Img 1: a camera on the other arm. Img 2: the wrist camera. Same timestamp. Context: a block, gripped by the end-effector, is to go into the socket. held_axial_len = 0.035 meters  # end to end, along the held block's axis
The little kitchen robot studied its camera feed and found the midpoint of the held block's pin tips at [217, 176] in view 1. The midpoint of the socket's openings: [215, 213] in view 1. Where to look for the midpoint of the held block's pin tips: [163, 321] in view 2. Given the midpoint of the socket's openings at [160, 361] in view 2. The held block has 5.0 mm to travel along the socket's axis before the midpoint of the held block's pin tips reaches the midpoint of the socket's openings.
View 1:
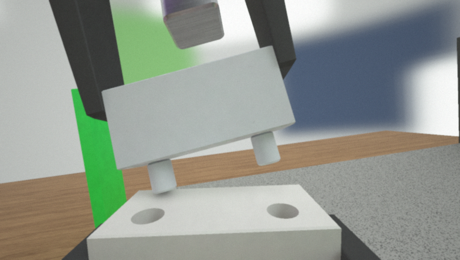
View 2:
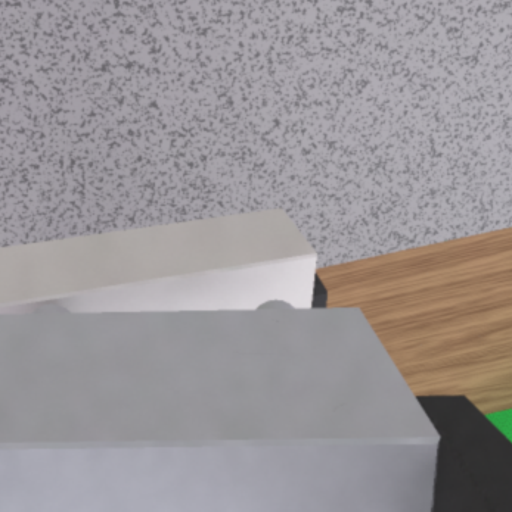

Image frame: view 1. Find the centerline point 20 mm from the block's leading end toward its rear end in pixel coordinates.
[202, 117]
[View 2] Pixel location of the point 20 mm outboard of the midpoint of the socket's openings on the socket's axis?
[187, 464]
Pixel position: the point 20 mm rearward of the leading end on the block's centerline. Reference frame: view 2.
[159, 407]
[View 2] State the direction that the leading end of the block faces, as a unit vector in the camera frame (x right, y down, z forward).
[0.02, -0.24, 0.97]
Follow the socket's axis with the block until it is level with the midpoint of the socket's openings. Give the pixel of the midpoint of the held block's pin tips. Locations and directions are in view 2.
[157, 301]
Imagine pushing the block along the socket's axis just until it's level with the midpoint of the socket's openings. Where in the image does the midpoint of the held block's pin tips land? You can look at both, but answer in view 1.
[218, 191]
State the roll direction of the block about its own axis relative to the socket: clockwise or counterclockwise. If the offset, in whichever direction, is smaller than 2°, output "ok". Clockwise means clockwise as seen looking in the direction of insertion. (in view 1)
ok
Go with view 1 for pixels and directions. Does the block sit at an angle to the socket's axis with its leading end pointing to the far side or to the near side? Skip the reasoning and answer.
Near side
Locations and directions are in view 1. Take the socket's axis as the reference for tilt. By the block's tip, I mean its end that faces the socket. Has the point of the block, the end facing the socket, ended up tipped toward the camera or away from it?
Toward the camera
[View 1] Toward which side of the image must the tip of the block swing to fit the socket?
Left
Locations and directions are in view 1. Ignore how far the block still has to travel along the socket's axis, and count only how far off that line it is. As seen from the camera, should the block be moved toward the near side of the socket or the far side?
near
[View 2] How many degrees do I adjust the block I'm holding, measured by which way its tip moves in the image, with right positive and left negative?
-10°
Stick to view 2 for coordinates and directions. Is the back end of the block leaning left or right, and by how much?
Left, 10°
